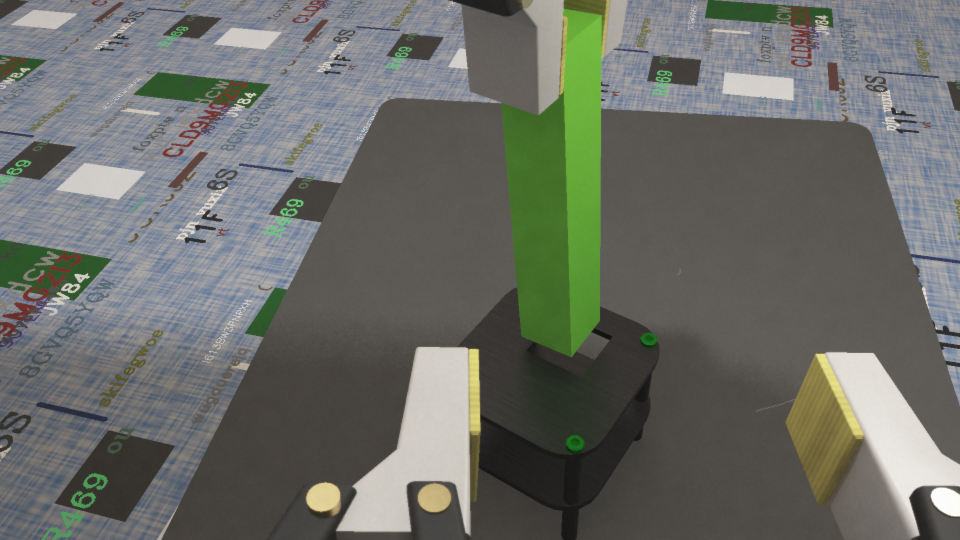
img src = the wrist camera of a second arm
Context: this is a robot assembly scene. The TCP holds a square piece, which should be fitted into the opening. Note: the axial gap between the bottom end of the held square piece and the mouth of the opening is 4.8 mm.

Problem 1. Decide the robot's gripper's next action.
Tilt the square piece's tail end 3 degrees right, pivoting on its leading end. Shift the square piece 0.29 cm right and 0.16 cm to the near side. Then push it straight in.
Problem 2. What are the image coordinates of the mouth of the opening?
(569, 343)
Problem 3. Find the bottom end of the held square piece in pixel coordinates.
(560, 328)
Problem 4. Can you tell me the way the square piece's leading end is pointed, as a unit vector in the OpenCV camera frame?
[0.10, 0.75, 0.65]
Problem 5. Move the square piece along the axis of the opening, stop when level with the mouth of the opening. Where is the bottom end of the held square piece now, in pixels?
(560, 339)
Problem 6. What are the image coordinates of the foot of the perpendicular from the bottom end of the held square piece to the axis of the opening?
(570, 332)
